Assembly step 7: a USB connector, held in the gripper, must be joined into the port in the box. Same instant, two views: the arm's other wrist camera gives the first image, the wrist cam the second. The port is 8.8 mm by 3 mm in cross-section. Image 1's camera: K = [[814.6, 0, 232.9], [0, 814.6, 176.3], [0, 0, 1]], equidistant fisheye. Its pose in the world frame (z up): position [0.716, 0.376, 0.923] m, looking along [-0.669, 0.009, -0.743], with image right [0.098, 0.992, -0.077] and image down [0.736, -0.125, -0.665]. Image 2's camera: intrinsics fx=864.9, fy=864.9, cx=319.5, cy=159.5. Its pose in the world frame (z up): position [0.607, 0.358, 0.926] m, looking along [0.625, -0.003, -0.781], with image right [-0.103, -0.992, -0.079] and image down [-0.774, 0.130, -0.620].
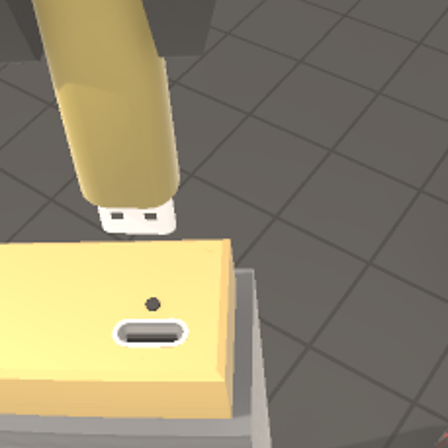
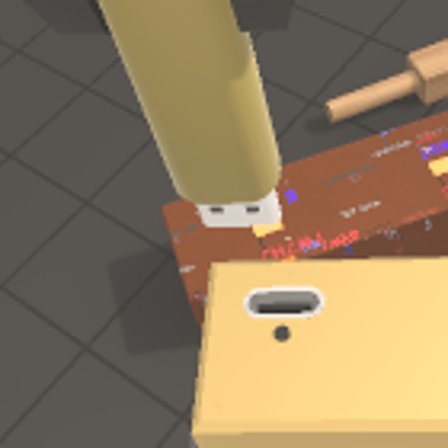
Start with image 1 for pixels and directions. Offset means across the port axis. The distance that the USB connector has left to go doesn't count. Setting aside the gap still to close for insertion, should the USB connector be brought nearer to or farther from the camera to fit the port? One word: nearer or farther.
nearer
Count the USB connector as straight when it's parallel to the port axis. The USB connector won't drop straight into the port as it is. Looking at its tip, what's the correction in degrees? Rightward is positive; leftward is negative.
+2°
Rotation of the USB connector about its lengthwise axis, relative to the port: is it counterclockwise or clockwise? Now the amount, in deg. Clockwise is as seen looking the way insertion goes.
2° clockwise
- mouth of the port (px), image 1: (150, 332)
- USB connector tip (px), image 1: (139, 226)
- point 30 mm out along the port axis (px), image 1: (104, 180)
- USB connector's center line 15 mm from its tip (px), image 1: (120, 130)
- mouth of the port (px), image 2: (283, 302)
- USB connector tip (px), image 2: (242, 217)
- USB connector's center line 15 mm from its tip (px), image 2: (211, 123)
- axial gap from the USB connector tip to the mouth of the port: 21 mm
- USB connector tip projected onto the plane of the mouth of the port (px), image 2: (267, 313)
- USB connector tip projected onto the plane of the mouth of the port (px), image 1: (165, 323)
